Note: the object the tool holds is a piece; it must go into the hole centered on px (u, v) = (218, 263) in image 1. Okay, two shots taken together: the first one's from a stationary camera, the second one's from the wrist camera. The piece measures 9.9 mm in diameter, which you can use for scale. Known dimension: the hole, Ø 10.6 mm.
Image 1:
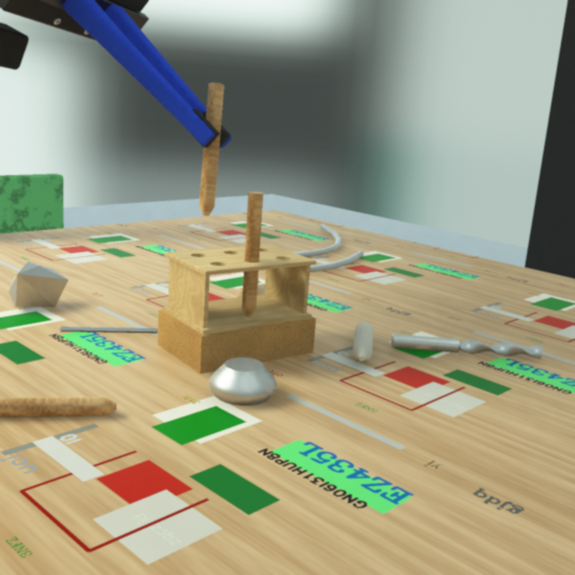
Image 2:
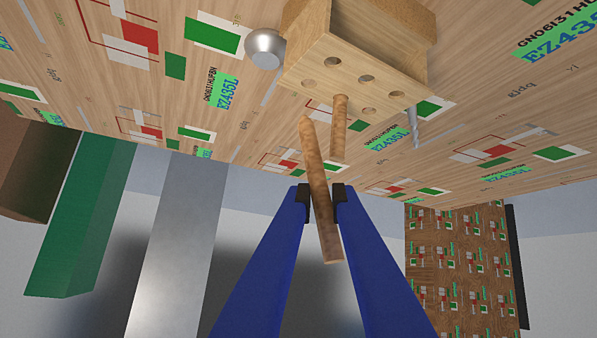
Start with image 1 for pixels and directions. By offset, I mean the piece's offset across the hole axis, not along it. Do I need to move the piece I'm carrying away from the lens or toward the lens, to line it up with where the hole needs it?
I need to move it toward the lens.
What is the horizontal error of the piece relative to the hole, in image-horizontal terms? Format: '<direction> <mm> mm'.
left 9.1 mm
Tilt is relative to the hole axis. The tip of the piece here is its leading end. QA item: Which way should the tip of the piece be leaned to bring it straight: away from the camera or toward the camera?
The tip should be leaned 16° away from the camera.
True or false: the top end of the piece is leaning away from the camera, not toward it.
True
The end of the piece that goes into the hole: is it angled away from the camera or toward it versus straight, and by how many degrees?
Toward the camera, 16°
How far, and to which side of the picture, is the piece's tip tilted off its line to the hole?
2° to the left
